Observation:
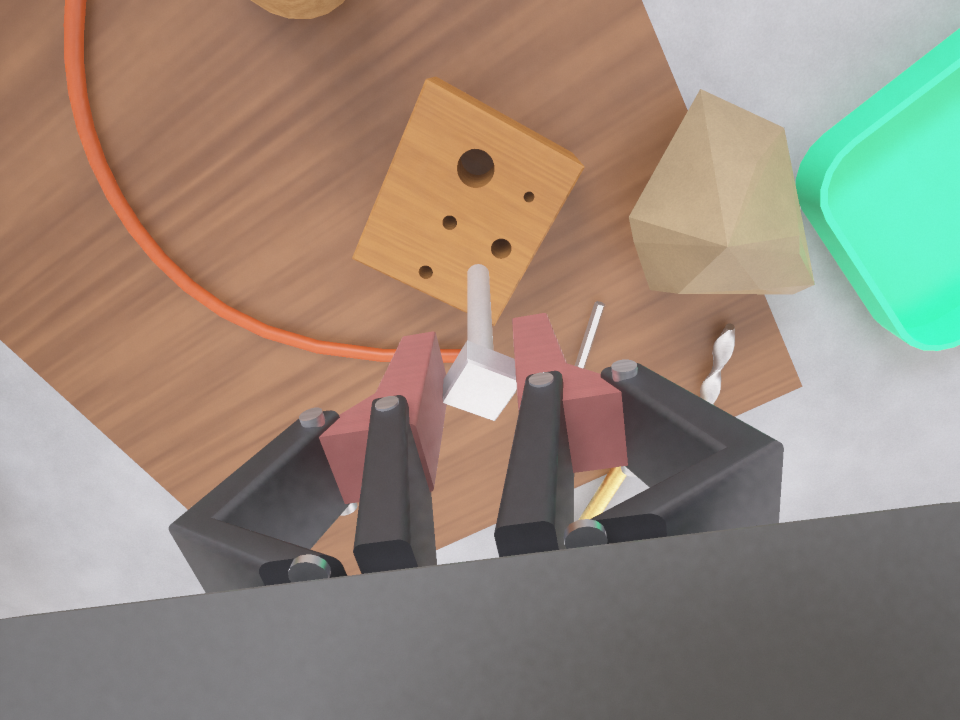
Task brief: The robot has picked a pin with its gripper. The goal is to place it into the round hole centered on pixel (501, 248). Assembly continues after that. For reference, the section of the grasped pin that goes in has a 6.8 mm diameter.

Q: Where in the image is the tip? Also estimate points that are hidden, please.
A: (478, 273)
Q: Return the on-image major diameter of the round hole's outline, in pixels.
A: 21 px
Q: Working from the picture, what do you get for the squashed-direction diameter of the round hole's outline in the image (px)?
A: 20 px
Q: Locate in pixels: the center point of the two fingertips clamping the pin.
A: (479, 354)
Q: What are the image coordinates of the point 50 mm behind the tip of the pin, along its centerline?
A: (481, 377)
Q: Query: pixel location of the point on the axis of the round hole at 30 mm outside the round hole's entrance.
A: (502, 277)
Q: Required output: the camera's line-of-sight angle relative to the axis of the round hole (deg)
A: 17°
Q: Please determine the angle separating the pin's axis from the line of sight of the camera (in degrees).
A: 30°
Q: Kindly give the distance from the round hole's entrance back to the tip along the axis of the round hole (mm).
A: 22.3 mm
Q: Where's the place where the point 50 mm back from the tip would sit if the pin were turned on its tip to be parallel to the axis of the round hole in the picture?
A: (472, 343)
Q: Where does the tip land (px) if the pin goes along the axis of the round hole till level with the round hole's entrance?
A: (479, 252)
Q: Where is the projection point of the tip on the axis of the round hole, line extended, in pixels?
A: (501, 269)
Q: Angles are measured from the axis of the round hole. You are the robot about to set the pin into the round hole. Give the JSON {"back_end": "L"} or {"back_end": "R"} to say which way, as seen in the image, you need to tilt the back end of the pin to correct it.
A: {"back_end": "L"}
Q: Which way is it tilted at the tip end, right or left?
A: left
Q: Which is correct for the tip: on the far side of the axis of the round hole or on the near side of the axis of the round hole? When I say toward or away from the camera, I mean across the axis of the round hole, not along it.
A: Far side
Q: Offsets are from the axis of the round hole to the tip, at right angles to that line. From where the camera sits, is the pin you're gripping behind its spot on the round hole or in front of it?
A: Behind
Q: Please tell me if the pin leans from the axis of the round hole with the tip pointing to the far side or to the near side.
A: Near side
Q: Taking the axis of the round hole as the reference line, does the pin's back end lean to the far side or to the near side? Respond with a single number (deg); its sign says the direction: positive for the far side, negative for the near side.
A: 11
